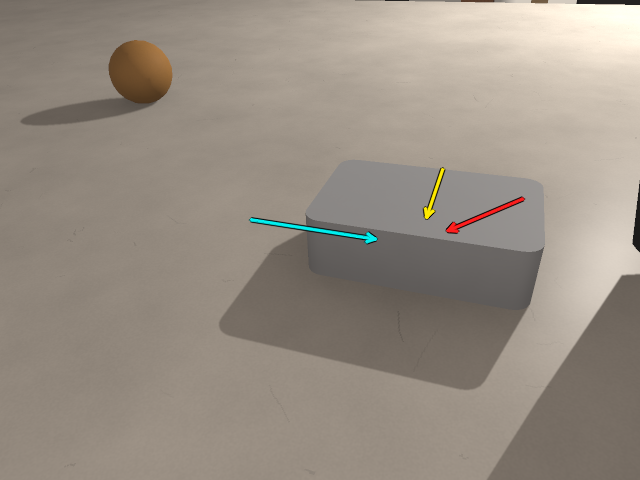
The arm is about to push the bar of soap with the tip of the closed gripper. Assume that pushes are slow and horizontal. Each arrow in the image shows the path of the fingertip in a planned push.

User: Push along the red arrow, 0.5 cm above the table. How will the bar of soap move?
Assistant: It slides, and turns clockwise by about 25° (seen from above).

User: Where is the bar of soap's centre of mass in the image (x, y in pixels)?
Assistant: [424, 225]
